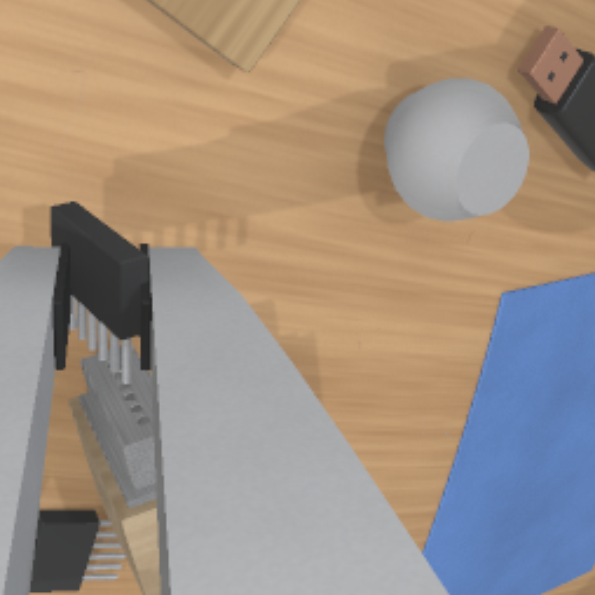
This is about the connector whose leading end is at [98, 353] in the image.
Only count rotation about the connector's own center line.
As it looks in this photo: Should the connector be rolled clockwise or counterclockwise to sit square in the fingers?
Clockwise
